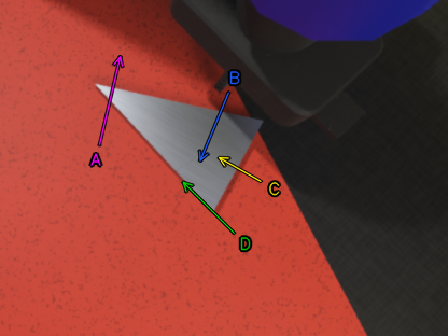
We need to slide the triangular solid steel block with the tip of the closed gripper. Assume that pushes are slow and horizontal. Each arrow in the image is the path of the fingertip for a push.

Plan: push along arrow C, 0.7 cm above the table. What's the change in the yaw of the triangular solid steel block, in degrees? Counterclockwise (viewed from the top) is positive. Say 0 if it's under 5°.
0
